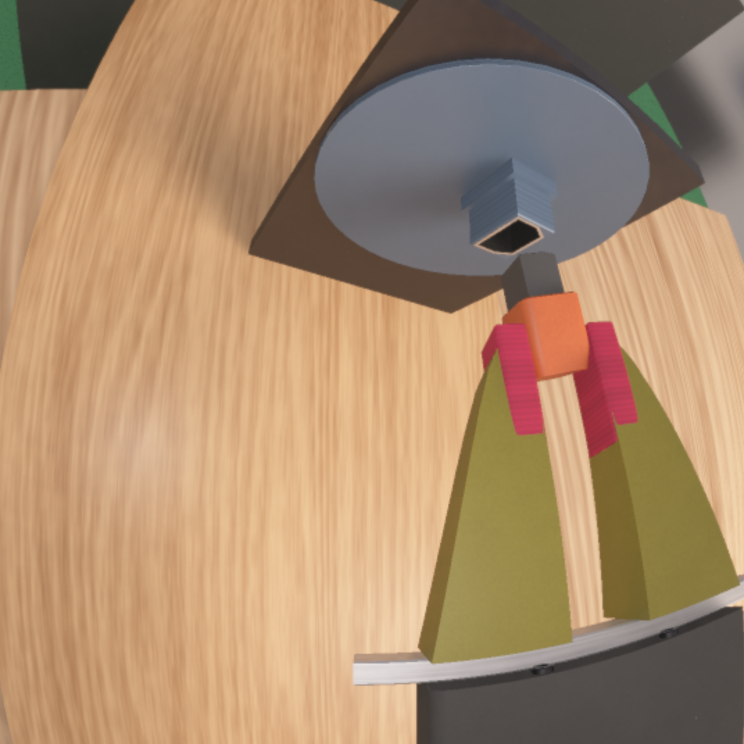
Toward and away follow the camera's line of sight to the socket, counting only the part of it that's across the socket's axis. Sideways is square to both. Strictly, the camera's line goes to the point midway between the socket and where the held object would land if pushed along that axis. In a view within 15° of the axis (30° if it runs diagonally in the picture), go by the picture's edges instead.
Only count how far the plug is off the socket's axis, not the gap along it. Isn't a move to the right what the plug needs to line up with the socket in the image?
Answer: No
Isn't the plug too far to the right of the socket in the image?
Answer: Yes
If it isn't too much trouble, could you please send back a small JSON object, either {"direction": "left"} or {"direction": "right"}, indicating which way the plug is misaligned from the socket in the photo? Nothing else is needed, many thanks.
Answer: {"direction": "right"}
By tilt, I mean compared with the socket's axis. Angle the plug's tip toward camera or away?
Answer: away
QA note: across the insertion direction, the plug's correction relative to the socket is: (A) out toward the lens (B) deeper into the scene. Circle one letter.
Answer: B
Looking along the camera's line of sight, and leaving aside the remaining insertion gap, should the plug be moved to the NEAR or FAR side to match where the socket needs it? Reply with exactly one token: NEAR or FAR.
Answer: FAR
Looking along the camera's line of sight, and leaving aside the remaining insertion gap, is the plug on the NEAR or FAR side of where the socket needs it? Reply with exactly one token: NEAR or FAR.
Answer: NEAR
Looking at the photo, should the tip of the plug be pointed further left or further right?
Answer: It should be pointed further right.
